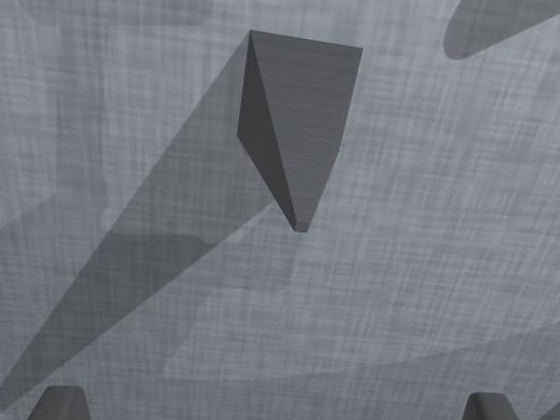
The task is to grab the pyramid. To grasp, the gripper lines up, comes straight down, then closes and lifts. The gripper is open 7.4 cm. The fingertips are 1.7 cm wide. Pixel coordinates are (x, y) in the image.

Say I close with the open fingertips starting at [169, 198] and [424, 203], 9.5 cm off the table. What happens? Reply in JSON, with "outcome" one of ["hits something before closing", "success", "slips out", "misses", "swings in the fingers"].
{"outcome": "success"}
